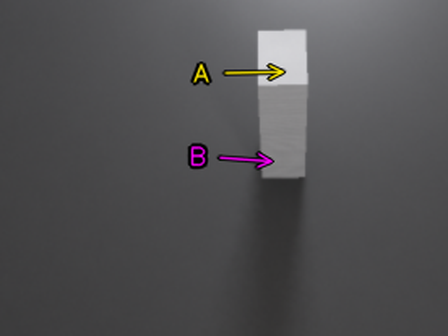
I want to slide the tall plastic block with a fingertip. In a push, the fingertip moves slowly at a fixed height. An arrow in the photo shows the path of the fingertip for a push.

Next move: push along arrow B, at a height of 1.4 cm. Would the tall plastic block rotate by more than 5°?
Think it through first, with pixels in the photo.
The push goes from [219, 157] to [271, 161].
In the photo, it goes mostly right.
The center of mass is at [282, 108]. Projected to the push's height, it's at [282, 139].
The push's line passes below the center of mass.
Pushing right, below the center of mass, turns it counterclockwise.
Answer: Yes
